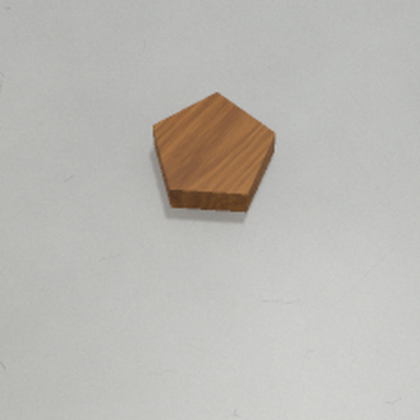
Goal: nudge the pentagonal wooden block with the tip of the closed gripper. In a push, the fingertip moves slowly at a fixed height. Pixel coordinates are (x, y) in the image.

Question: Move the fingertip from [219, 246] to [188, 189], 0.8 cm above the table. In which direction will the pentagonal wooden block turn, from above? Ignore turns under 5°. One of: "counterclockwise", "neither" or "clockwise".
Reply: clockwise
